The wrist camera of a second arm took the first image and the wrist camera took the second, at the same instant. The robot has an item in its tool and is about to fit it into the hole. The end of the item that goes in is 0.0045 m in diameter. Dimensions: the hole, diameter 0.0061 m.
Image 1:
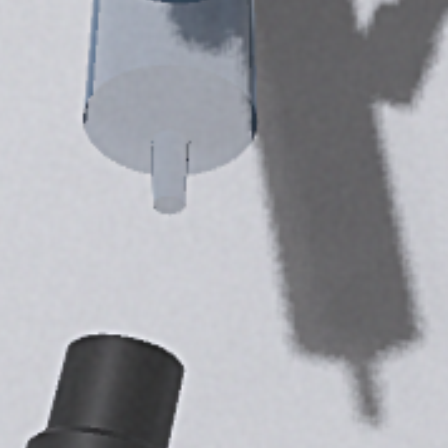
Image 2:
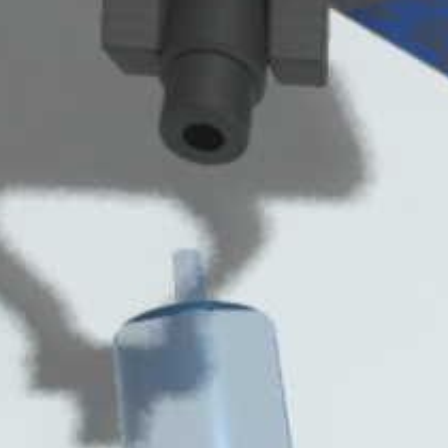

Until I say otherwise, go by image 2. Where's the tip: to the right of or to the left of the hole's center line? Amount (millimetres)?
0.1 mm left
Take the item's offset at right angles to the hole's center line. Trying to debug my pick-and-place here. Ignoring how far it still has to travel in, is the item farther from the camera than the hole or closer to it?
Farther
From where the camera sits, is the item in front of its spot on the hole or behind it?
behind
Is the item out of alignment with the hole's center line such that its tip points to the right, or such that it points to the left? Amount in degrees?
12° left
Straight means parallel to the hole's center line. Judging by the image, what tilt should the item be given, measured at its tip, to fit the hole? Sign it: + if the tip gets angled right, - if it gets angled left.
12°
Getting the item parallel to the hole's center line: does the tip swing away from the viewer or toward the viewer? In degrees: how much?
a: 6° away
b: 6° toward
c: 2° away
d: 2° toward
a
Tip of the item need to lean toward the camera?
No
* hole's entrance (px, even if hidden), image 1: (126, 357)
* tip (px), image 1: (168, 205)
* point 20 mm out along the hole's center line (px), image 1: (164, 198)
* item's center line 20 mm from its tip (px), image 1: (172, 78)
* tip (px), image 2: (186, 254)
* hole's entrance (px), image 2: (203, 137)
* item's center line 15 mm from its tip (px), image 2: (197, 353)
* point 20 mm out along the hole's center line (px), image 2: (187, 248)
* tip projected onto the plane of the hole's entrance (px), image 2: (202, 144)
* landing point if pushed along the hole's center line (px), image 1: (131, 363)
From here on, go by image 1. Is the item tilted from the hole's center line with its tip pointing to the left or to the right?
right
